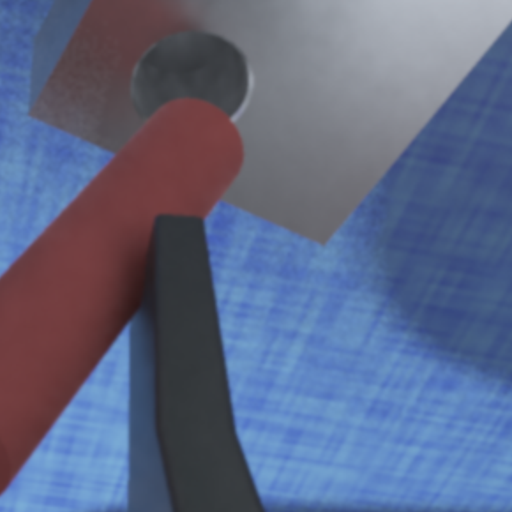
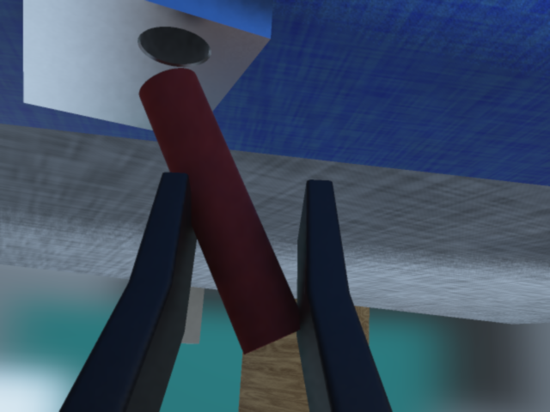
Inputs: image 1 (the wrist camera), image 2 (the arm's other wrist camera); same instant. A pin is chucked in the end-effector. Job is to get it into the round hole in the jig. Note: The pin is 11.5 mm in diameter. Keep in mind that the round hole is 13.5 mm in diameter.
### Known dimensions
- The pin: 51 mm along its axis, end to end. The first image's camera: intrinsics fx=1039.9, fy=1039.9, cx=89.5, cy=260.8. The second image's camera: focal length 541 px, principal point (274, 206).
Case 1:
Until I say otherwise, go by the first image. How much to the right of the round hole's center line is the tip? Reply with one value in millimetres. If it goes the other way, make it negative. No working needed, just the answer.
-0.7

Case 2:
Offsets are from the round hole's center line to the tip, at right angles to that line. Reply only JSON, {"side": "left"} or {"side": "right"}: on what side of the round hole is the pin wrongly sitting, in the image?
{"side": "left"}

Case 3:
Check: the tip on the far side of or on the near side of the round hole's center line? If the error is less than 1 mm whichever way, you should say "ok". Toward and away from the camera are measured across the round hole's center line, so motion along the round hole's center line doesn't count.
Far side

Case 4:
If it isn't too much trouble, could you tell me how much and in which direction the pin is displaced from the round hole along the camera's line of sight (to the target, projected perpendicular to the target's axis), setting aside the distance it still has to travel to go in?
2.0 mm away from the camera

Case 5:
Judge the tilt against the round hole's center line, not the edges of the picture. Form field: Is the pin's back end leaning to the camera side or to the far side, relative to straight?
The back end leans 9° to the camera side.

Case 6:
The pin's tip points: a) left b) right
b

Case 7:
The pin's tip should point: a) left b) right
a

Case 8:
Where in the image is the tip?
(194, 146)

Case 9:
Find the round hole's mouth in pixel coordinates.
(191, 87)

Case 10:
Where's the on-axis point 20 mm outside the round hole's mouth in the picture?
(208, 183)

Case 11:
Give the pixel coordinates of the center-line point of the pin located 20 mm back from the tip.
(119, 236)

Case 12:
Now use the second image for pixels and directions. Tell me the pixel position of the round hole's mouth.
(174, 48)

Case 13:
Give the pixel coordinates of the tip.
(168, 86)

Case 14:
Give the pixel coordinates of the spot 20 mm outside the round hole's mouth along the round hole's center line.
(163, 141)

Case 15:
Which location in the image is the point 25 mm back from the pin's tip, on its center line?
(217, 203)

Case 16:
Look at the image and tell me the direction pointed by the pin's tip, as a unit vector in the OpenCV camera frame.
[-0.40, -0.89, 0.23]

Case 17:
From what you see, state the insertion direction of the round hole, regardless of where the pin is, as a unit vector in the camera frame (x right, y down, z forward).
[0.06, -0.96, 0.28]

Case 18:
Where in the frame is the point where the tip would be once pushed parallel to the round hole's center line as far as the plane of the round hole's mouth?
(173, 42)

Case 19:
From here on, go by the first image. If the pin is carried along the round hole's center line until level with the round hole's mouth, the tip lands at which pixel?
(187, 102)
